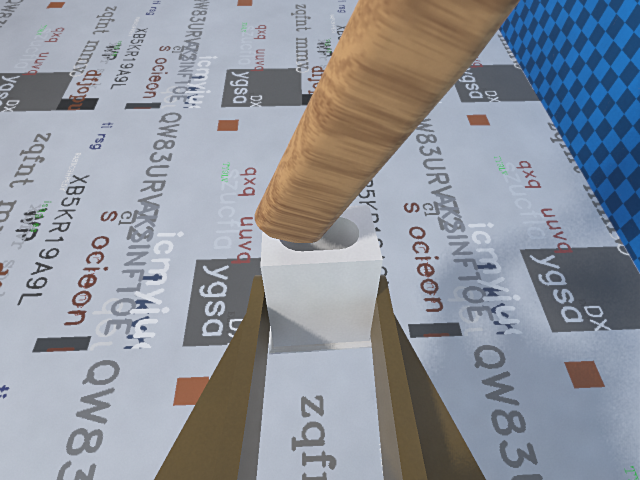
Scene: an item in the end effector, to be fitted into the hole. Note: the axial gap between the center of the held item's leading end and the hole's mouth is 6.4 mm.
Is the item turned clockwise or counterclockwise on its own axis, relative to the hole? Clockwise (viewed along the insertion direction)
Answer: Clockwise
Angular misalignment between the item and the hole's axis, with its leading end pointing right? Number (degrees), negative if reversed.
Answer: -21
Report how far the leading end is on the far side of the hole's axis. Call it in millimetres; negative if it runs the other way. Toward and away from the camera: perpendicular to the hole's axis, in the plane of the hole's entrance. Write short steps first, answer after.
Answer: Leading end at (284, 231), hole at (319, 233)
Gap along the axis ≈ 6.4 mm
Pushed straight in, it lands at (286, 251)
Its miss has a component of 16.4 px toward the camera
Scale that way ≈ 2.85 px/mm
Offset = 16.4 / 2.85 = 5.8 mm
So: -5.8
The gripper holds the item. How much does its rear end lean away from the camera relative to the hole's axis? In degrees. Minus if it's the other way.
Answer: -19
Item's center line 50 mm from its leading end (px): (407, 47)
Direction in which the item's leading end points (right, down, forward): [-0.38, 0.44, 0.81]
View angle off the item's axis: 33°
